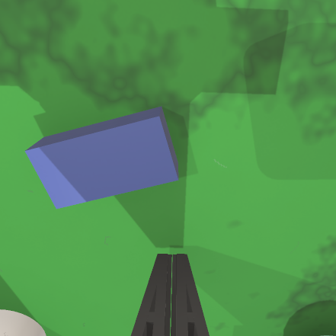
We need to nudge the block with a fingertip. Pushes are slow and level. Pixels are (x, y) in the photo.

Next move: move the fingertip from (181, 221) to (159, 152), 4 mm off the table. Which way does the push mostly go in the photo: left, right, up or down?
up

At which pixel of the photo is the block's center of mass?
(108, 157)

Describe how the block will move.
It slides, and turns counterclockwise by about 30° (seen from above).
